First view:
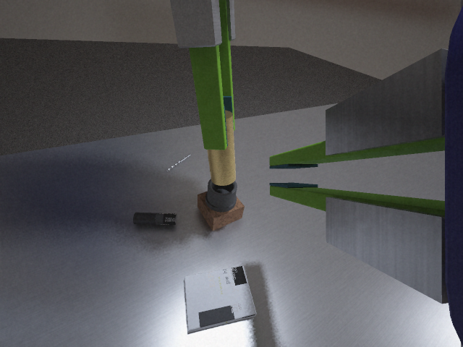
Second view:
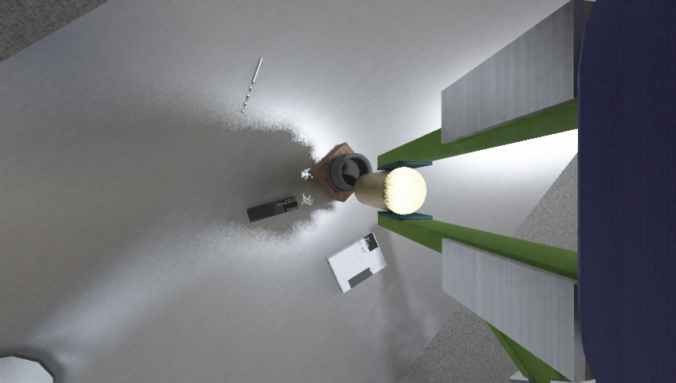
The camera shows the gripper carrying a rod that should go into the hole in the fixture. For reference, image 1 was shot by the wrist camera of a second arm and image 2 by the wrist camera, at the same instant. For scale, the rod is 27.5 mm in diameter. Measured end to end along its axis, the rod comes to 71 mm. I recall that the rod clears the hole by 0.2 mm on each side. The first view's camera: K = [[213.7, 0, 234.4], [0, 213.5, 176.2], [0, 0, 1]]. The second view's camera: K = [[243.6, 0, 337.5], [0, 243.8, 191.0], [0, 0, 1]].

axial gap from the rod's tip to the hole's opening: 24.6 mm
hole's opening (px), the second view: (355, 172)
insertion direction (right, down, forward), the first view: [-0.12, 0.76, 0.64]
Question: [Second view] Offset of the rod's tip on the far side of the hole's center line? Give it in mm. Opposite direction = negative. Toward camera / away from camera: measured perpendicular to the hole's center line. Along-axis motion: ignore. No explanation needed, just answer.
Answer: 2.9
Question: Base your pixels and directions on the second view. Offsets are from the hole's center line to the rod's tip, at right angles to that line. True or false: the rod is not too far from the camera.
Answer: False
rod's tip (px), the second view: (369, 189)
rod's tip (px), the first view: (223, 177)
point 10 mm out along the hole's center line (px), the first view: (223, 178)
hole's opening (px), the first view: (222, 184)
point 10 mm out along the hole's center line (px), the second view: (359, 171)
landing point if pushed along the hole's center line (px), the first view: (221, 193)
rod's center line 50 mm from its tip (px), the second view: (390, 190)
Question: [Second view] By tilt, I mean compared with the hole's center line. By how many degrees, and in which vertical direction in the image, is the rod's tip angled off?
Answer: 2° down
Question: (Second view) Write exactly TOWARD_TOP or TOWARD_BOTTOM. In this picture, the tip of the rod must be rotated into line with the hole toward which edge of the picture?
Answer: TOWARD_TOP
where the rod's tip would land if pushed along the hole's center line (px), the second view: (357, 188)
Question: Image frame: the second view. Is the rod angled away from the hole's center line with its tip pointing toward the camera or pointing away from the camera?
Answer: away
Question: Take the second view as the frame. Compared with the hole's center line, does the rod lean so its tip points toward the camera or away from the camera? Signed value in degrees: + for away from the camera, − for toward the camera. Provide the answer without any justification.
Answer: 10
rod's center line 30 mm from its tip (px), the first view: (221, 154)
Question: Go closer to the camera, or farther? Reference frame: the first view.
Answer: Farther.
